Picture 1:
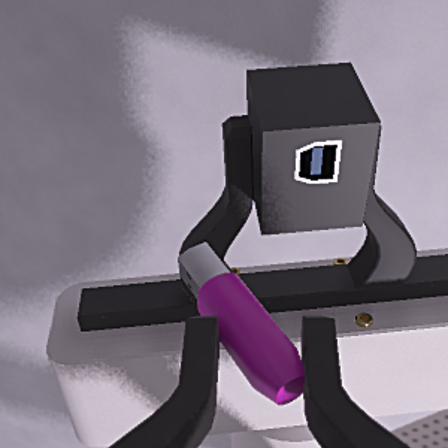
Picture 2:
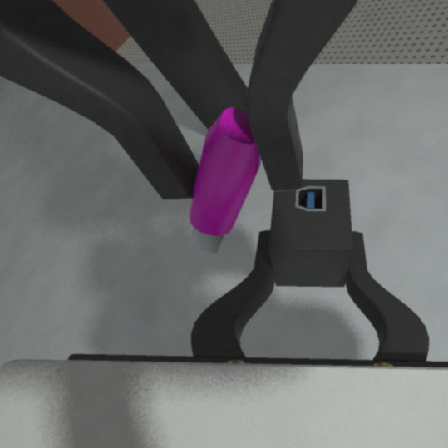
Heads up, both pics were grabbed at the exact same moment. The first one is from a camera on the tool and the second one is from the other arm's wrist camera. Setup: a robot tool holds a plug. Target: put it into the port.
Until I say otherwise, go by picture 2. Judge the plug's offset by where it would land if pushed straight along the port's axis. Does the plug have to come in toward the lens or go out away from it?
out
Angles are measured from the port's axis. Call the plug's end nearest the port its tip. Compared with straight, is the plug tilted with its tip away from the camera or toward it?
It's tilted with its tip away from the camera.
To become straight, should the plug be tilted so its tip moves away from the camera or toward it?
It should be tilted so its tip moves toward the camera.
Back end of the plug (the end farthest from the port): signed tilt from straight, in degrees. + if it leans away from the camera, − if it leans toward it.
-8°
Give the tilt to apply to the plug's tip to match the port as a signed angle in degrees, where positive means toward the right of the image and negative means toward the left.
+23°
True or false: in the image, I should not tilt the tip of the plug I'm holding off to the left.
True
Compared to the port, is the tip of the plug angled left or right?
Left.
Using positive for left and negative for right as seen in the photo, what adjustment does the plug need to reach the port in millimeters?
-32 mm
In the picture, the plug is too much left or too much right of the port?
Too much left
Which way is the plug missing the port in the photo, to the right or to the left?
It's missing it to the left.
